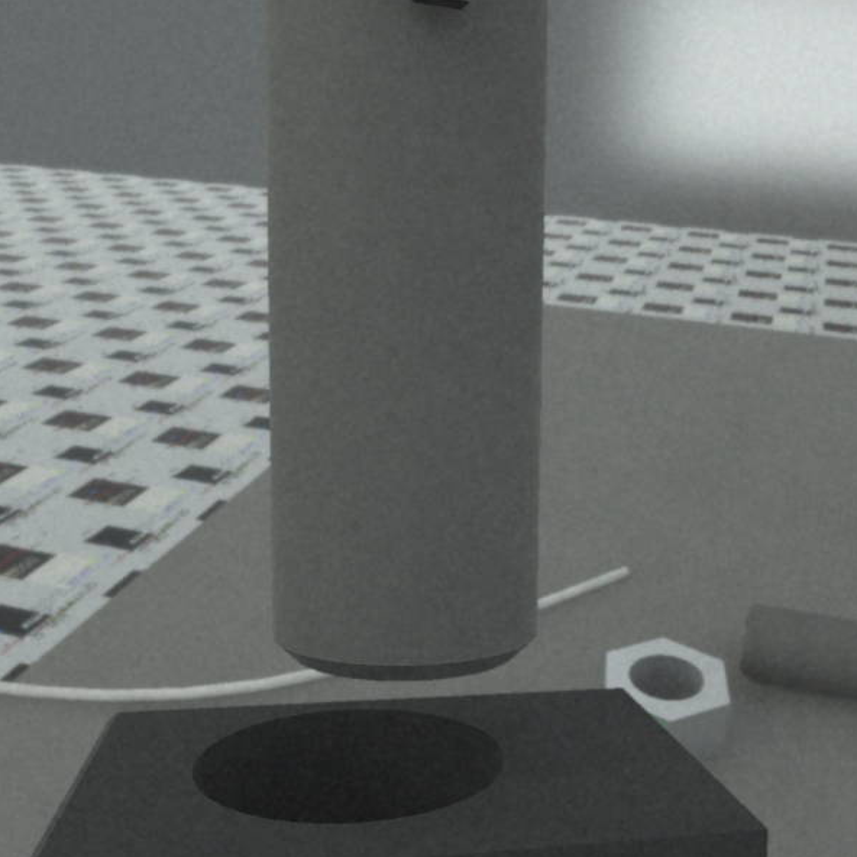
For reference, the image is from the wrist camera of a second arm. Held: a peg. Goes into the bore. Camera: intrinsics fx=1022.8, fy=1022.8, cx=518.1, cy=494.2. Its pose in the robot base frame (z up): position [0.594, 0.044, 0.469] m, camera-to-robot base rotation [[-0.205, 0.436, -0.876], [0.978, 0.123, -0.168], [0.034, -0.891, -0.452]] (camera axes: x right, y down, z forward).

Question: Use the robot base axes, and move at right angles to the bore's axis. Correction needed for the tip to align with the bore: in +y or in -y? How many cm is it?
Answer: -y, 0.46 cm

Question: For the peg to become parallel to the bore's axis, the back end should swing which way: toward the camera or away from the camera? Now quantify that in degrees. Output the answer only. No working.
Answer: 0 degrees

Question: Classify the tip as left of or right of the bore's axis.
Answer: right

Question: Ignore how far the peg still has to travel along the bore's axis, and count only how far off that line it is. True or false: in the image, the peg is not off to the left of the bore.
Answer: True

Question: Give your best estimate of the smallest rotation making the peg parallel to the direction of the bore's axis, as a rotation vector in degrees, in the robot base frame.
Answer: [0, 0, 0]

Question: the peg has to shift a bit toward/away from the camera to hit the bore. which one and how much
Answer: toward, 1.4 mm

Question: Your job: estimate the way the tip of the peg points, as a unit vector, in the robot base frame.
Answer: [0.34, 0.09, -0.94]

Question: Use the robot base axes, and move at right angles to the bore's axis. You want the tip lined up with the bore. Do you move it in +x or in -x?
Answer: +x
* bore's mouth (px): (352, 757)
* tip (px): (406, 649)
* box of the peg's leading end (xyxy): [294, 623, 516, 681]
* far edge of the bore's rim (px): (355, 709)
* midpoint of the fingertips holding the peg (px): (395, 53)
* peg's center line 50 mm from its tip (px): (408, 132)
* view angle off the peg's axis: 75 degrees
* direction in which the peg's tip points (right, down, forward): [-0.02, 0.99, 0.11]
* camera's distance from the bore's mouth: 10.6 cm
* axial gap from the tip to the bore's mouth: 1.05 cm
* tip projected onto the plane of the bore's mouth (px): (406, 751)
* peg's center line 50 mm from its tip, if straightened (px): (408, 132)
